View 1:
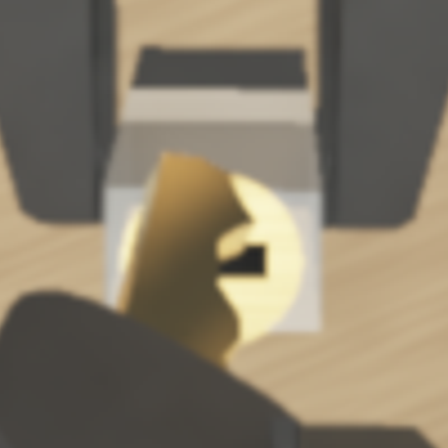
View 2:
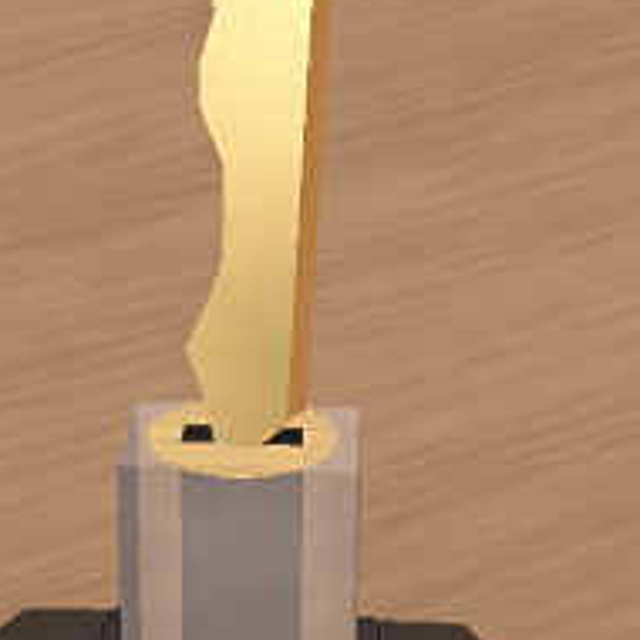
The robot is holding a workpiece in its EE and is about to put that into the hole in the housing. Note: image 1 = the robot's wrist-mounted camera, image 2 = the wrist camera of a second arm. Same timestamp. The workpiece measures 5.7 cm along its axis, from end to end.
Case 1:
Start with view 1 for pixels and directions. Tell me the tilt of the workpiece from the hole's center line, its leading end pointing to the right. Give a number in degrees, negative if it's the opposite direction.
2

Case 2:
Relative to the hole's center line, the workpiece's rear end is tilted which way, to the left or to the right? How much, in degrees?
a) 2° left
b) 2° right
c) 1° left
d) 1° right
a

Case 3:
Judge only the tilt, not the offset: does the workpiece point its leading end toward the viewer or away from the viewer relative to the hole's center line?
Toward

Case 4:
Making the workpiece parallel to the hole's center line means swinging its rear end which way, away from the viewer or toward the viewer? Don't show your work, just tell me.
Toward

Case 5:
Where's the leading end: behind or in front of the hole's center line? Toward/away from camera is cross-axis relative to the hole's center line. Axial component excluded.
In front

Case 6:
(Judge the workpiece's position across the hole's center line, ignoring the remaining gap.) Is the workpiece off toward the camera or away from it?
toward

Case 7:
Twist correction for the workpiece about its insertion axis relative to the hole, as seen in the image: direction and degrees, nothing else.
counterclockwise 29°

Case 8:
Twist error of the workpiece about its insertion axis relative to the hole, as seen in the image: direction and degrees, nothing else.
clockwise 29°
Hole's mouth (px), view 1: (212, 260)
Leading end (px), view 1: (206, 179)
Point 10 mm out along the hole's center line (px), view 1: (209, 300)
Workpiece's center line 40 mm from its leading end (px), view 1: (162, 415)
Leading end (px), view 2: (241, 441)
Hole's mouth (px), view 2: (242, 435)
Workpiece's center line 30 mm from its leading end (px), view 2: (263, 25)
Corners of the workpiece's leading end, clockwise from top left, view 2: (215, 441), (235, 432), (266, 440), (246, 450)
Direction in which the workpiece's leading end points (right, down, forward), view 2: [-0.05, 0.98, 0.17]
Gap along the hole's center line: 3 mm
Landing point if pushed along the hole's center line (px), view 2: (241, 480)
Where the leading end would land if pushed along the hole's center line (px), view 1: (207, 168)

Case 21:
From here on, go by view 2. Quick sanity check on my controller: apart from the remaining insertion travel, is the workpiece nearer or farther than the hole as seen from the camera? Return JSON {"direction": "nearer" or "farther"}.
{"direction": "nearer"}

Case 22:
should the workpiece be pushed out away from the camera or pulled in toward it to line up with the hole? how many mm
pushed out away from the camera, 8 mm

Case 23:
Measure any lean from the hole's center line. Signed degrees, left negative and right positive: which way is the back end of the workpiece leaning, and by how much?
+3°

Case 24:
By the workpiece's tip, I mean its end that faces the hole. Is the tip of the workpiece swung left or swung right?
It's swung left.
